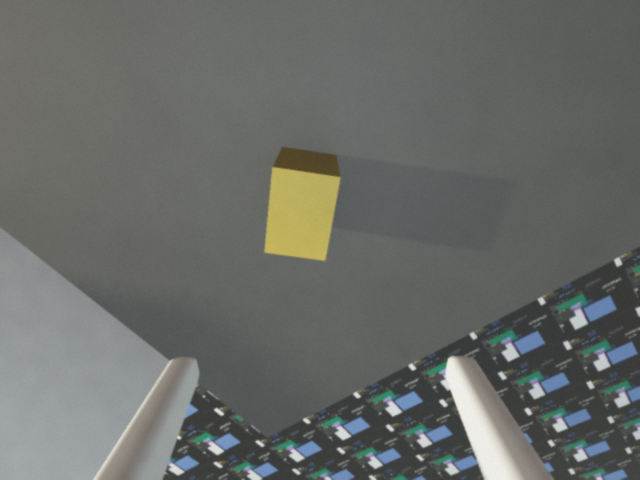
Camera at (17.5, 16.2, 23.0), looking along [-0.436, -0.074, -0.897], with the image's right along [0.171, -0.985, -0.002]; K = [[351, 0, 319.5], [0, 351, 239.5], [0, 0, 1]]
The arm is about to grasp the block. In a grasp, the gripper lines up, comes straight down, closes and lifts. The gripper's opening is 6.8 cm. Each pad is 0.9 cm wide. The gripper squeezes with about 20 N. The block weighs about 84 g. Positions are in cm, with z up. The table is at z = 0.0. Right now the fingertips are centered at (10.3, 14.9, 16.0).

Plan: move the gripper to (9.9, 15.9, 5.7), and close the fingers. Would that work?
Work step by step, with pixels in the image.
Open fingertips: (238, 223) and (365, 222)
Their height above the table: 5.7 cm
Way in: clear.
Between the pads: nothing. They close 0.6 cm short of it.
Answer: No.
